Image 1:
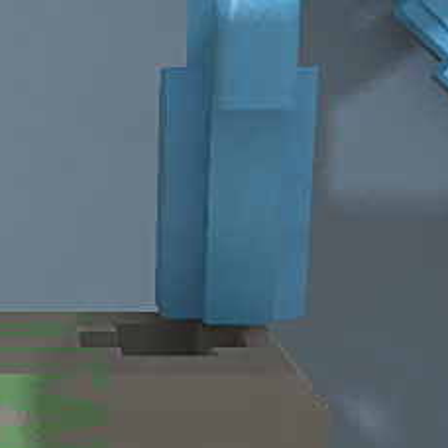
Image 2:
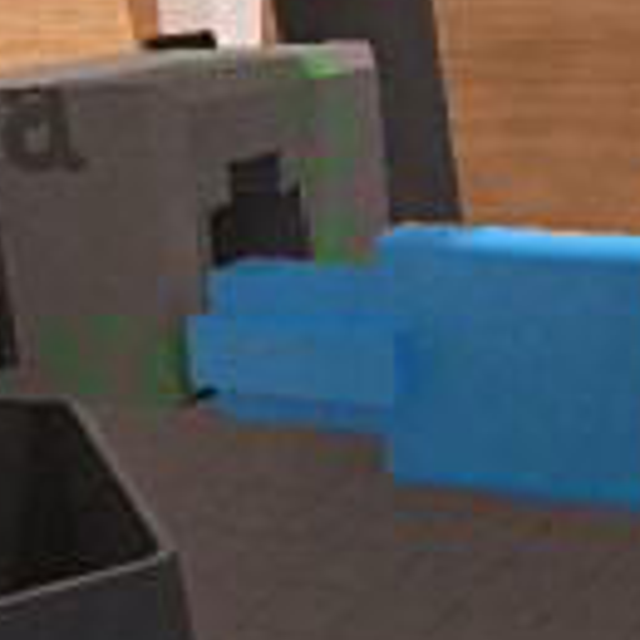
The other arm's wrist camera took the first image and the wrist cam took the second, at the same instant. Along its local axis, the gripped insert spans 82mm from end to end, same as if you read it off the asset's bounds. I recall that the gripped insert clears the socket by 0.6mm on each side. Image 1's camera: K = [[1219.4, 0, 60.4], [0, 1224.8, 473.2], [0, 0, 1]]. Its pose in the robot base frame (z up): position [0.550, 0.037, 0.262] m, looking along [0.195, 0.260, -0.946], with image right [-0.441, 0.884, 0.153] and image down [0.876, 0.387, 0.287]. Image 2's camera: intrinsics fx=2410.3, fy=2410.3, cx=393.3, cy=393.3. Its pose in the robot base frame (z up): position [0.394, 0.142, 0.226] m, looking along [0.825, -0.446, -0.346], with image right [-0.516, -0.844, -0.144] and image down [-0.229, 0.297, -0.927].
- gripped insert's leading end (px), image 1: [227, 313]
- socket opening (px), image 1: [162, 336]
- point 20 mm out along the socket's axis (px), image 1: [169, 50]
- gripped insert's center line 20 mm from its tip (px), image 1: [237, 46]
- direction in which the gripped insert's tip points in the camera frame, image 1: [0.00, 0.96, 0.27]
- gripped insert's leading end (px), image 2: [231, 334]
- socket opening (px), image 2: [262, 238]
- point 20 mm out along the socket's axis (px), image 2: [484, 239]
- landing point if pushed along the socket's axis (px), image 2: [226, 334]
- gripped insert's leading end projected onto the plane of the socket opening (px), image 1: [227, 319]

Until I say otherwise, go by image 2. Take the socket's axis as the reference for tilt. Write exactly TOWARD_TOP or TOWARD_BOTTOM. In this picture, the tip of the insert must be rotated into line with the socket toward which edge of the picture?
TOWARD_BOTTOM

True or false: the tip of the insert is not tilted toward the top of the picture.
False

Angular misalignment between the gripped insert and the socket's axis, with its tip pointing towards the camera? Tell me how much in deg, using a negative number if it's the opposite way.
0.5

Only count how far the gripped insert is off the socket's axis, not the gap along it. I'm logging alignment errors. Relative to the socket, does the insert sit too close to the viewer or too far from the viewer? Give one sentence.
It sits too close to the viewer.

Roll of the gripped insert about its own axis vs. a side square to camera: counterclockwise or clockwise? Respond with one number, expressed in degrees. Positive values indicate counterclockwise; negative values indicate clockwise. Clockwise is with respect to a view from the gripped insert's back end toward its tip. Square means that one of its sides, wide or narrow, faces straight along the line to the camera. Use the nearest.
16.0

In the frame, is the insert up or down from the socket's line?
It's down from the line in the frame.

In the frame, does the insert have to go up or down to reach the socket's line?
It has to go up in the frame.
